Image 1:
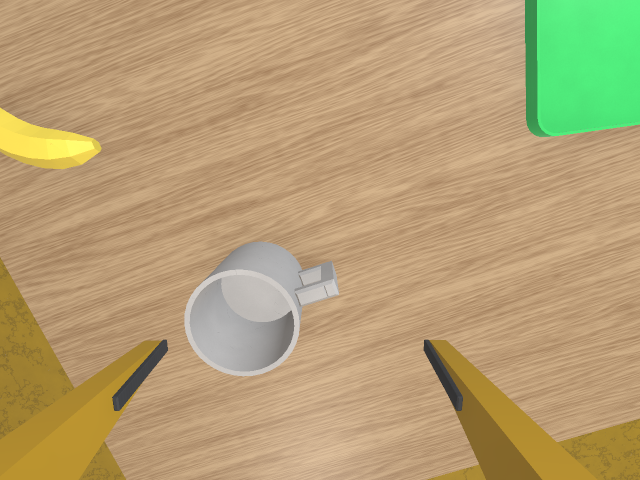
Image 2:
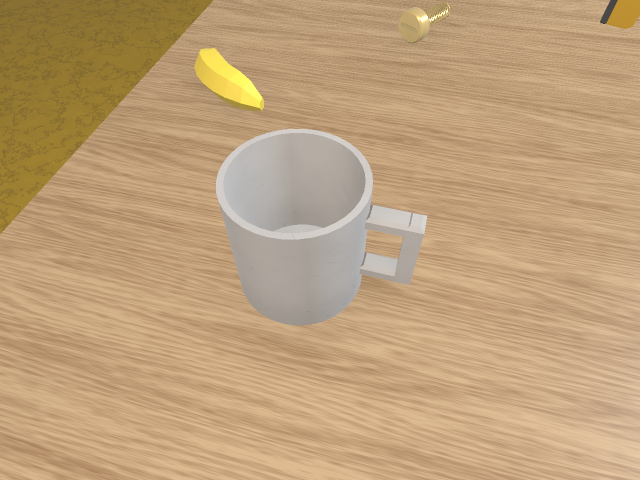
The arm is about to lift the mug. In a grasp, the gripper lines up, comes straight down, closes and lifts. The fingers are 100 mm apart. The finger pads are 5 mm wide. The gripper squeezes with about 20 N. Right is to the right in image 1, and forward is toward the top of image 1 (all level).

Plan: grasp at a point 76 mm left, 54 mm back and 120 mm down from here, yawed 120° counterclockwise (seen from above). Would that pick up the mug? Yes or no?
No
